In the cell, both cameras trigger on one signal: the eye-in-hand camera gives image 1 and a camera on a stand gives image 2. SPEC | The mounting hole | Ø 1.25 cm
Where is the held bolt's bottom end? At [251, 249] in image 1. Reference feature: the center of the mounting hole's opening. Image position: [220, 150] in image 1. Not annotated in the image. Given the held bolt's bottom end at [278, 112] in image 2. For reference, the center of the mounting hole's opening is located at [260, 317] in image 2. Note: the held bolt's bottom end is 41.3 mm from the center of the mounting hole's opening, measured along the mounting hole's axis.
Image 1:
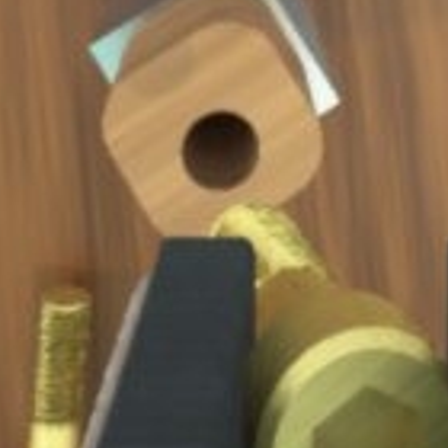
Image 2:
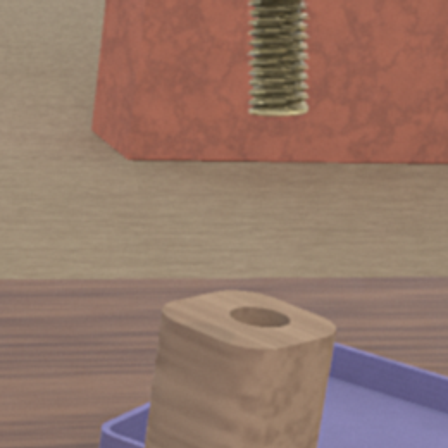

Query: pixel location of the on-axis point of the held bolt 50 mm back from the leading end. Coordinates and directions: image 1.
[346, 416]

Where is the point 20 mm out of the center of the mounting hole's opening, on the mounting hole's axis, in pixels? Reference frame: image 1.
[220, 197]

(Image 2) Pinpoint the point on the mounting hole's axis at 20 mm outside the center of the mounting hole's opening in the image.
[273, 222]

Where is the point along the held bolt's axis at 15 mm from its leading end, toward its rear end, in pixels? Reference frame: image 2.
[278, 35]

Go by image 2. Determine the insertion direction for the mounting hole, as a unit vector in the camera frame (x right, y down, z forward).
[-0.09, 0.92, 0.38]

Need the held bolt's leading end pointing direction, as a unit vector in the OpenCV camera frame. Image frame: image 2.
[0.04, 0.96, 0.27]

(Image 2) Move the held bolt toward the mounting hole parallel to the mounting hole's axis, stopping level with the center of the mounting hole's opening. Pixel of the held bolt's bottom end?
[249, 310]

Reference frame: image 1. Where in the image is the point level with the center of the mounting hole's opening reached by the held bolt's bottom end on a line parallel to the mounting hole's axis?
[245, 143]

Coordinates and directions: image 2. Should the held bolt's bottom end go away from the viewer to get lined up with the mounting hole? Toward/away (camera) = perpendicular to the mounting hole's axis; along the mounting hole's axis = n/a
No

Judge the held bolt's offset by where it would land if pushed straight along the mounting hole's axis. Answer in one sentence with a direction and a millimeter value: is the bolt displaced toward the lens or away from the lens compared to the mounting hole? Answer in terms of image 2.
It is displaced 3 mm away from the lens.

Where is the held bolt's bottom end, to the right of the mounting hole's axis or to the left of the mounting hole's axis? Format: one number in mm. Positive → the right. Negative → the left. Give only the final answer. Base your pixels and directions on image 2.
-2

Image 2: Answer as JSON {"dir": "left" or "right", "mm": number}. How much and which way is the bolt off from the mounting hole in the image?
{"dir": "left", "mm": 2}

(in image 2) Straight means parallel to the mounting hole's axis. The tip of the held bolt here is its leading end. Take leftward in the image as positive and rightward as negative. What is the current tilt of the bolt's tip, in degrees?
-8°

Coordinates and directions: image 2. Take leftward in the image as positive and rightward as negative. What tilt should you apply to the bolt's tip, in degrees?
8°

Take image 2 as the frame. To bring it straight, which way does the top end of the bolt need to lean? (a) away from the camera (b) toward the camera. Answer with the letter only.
b

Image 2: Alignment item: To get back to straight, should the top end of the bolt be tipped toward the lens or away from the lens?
The top end should be tipped 6° toward the lens.

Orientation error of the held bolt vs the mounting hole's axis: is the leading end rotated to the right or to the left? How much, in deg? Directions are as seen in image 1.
Left, 8 degrees

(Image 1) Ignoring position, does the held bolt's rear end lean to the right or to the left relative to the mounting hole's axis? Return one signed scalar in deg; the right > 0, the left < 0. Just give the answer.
8
